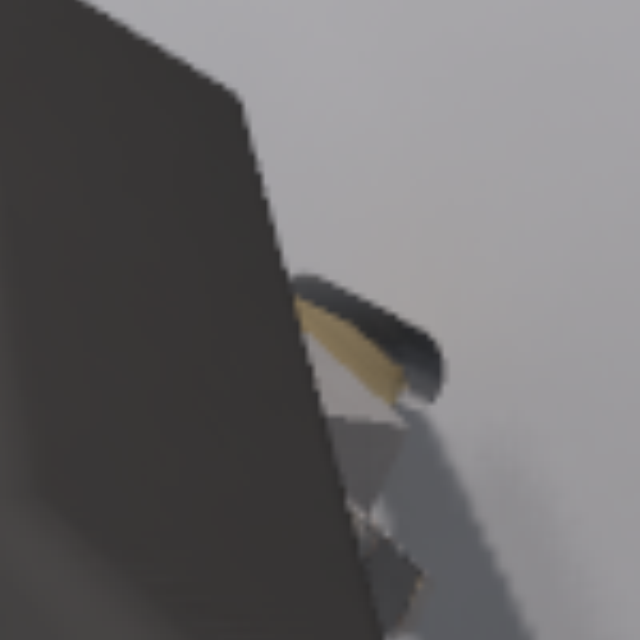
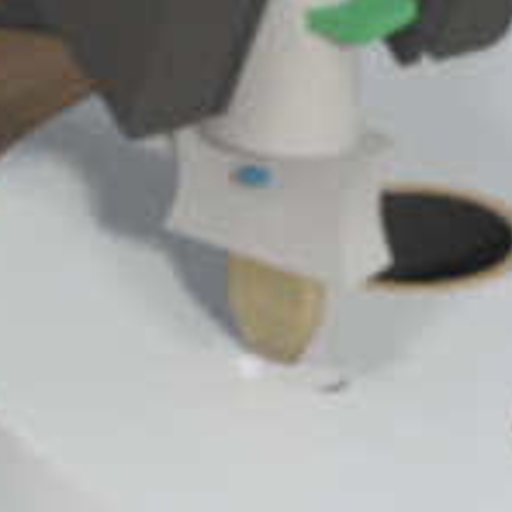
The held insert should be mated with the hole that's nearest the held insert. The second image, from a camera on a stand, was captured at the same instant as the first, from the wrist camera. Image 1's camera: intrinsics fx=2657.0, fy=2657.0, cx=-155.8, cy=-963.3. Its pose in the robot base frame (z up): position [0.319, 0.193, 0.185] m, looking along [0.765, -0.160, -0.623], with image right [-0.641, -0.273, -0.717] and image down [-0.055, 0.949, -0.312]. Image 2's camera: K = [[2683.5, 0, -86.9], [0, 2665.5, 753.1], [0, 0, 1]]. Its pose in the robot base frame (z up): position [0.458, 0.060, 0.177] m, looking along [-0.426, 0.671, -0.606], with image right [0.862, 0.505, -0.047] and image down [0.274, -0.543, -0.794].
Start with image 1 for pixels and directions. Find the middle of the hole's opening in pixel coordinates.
(359, 339)
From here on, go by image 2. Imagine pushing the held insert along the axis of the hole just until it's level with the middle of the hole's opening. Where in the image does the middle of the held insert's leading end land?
(272, 367)
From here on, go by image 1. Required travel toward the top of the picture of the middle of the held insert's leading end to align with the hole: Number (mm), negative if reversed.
1
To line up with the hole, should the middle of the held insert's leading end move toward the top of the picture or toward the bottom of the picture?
Up
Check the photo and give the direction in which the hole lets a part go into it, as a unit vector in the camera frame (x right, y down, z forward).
[0.72, 0.31, 0.62]
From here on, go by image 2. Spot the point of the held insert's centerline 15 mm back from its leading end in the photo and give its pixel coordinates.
(278, 168)
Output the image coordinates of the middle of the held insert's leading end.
(272, 355)
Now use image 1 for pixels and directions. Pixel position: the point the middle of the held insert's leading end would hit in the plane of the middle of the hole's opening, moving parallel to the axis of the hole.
(384, 358)
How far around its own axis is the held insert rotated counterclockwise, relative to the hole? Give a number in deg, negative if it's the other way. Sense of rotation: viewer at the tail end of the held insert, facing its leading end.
-13
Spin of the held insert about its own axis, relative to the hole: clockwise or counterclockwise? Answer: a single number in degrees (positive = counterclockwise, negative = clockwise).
-13
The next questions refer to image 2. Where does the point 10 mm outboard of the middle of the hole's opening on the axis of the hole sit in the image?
(294, 250)
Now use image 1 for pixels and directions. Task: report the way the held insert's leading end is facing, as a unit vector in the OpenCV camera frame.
[0.71, 0.33, 0.62]
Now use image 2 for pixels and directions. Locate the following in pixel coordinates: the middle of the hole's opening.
(289, 373)
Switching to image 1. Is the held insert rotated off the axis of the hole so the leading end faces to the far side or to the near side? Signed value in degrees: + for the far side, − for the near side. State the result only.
0
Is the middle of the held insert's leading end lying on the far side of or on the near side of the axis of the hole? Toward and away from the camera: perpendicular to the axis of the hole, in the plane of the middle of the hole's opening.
Near side
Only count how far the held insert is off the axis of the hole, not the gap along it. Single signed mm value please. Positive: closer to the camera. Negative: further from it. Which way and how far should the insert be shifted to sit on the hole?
-1
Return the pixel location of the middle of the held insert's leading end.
(370, 358)
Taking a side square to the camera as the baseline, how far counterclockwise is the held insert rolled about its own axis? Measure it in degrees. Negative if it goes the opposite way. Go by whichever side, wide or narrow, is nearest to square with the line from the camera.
-34
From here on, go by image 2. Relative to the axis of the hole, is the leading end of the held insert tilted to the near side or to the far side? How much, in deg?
1° to the far side
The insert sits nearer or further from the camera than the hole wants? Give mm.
Further, 1 mm.
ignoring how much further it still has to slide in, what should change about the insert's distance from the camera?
make it closer
